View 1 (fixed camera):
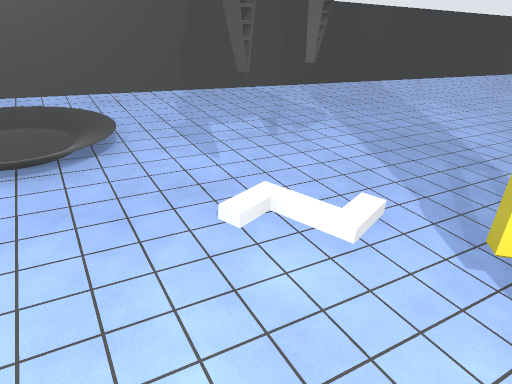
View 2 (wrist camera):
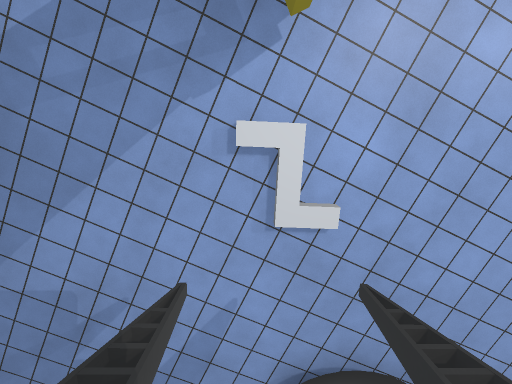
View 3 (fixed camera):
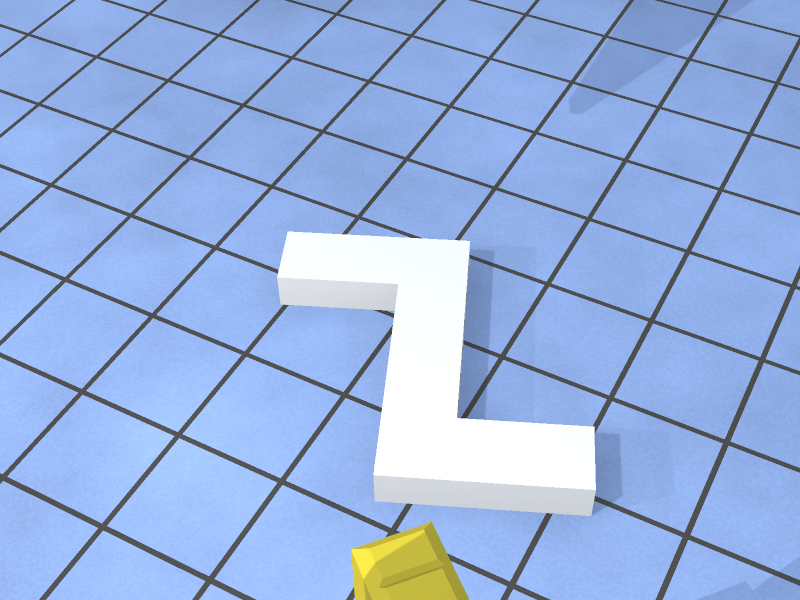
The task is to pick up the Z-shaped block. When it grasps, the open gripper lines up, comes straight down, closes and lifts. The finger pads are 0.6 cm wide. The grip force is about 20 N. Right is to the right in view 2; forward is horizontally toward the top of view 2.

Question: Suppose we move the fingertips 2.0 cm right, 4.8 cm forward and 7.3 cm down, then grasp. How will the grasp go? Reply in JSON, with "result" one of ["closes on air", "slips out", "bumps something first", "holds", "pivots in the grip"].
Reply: {"result": "closes on air"}

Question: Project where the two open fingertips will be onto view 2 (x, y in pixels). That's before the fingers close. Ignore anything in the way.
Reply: (240, 162) and (346, 164)

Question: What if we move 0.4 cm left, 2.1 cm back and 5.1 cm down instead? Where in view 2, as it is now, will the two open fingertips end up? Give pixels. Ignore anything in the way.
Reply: (204, 269) and (316, 270)

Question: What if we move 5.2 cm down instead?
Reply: (209, 238) and (323, 240)

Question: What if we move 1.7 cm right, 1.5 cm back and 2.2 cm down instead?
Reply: (231, 288) and (369, 289)

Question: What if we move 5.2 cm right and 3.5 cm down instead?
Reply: (293, 250) and (420, 251)
